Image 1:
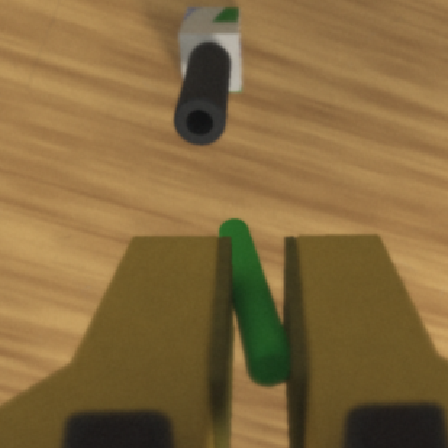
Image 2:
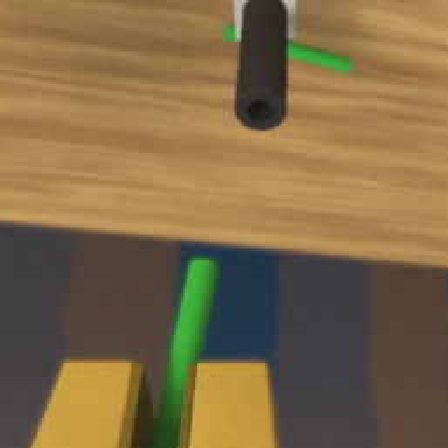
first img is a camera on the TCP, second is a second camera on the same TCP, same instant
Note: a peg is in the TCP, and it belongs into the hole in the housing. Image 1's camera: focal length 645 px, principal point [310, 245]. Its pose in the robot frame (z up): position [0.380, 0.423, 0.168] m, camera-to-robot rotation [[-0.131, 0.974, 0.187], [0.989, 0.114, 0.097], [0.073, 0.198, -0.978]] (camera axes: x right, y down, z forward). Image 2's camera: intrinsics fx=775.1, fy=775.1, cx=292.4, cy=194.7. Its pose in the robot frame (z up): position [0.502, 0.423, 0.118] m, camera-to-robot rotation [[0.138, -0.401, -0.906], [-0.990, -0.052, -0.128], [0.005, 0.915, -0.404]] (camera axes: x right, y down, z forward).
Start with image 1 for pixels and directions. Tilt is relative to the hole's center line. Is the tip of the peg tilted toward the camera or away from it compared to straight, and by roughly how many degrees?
Away from the camera, 14.5°
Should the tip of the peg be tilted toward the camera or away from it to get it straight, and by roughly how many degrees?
Toward the camera, 14.5°
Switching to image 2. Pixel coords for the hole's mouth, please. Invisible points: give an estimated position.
[260, 111]
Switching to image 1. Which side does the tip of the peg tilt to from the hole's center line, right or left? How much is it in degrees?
Left, 4.9 degrees
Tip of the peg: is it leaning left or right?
Left.
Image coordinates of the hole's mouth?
[199, 122]
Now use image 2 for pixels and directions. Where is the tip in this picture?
[204, 262]
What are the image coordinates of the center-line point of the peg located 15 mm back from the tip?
[184, 361]
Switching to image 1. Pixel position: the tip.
[233, 231]
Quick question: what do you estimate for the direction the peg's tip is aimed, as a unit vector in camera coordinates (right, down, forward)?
[-0.20, -0.34, 0.92]
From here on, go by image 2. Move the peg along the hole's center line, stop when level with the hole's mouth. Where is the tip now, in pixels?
[220, 109]
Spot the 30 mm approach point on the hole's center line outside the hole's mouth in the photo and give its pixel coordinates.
[255, 234]
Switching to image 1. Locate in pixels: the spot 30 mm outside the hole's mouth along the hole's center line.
[184, 207]
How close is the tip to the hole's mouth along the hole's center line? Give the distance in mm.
36 mm
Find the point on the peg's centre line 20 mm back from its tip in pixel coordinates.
[250, 291]
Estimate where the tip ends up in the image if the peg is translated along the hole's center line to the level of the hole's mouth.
[239, 124]
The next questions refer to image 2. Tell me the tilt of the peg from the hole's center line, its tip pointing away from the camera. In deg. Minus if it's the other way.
-14.2
